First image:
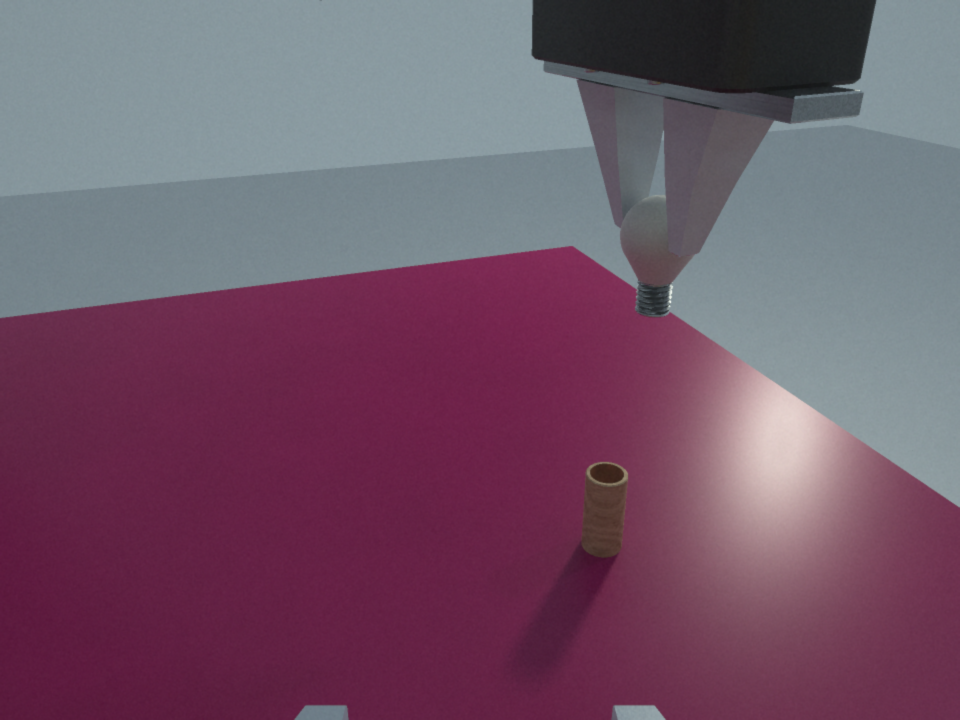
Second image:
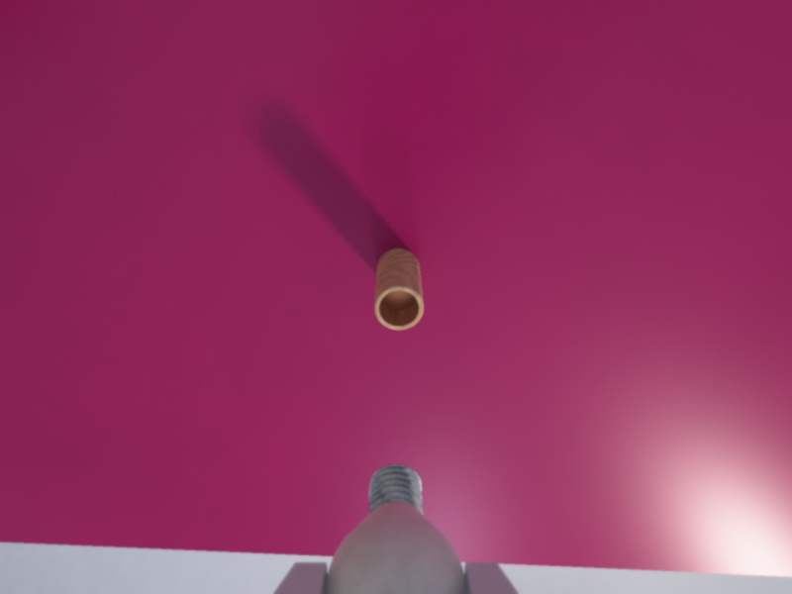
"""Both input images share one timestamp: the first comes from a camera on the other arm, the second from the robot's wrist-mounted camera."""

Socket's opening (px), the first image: (606, 473)
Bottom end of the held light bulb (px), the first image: (652, 311)
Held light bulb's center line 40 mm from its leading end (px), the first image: (663, 196)
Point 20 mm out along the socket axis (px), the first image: (610, 428)
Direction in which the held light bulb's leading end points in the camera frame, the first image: [0.01, 0.90, 0.45]
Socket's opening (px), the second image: (399, 308)
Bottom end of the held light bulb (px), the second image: (395, 482)
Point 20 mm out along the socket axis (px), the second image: (399, 339)
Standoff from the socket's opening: 64.8 mm
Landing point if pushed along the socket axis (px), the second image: (395, 342)
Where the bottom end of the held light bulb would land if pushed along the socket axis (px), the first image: (636, 467)
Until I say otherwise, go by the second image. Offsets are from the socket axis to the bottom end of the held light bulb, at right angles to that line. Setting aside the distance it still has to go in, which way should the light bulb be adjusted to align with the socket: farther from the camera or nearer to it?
Nearer
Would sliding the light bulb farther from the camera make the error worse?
Yes
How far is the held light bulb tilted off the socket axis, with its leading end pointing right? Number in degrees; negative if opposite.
0
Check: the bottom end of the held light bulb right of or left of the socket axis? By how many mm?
Left, 1.4 mm
